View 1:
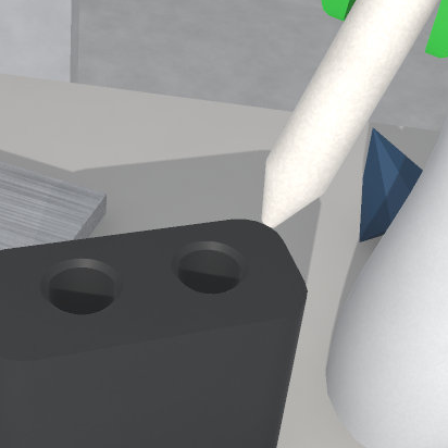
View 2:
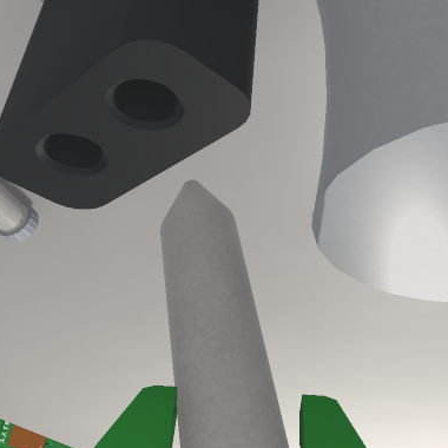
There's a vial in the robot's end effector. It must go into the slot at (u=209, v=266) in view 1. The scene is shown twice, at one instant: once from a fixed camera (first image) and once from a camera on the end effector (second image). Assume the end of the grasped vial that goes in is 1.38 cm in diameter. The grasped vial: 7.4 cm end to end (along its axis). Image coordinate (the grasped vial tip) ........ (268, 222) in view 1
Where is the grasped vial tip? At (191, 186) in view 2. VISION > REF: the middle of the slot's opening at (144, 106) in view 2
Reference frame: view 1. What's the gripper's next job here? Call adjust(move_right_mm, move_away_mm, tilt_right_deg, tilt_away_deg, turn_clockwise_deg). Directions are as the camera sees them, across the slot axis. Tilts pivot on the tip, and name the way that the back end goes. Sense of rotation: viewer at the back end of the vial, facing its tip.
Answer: adjust(-11.1, 5.2, -19, -13, 0)
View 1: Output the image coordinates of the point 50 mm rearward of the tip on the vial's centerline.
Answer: (386, 18)
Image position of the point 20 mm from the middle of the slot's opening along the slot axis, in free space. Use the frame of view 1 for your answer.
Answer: (218, 197)
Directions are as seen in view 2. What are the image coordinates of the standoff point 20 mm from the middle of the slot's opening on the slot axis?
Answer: (128, 184)
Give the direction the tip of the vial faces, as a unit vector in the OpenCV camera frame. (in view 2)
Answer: [-0.19, -0.53, 0.82]
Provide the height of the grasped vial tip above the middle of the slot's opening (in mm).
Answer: 19.4 mm
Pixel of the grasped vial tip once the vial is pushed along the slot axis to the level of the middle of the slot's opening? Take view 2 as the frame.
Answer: (201, 110)
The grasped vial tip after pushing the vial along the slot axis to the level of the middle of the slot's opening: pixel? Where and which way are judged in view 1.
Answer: (257, 289)
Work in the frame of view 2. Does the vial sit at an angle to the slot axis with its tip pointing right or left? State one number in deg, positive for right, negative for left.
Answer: -9
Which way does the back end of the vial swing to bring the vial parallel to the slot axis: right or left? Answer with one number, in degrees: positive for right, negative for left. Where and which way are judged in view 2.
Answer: -9
